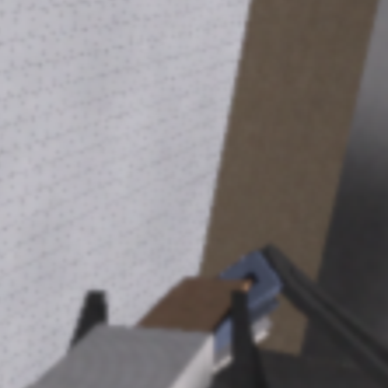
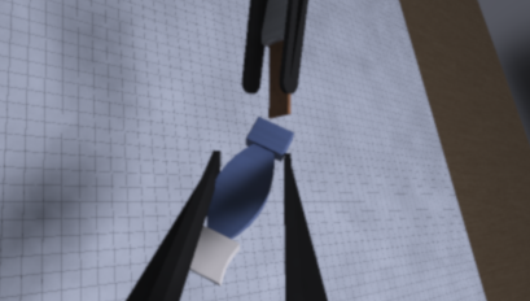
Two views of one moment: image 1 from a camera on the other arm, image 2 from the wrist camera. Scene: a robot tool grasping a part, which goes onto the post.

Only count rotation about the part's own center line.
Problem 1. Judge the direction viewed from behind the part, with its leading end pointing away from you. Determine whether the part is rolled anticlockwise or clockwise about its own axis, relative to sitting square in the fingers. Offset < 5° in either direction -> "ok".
ok
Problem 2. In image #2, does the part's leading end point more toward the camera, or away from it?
Away
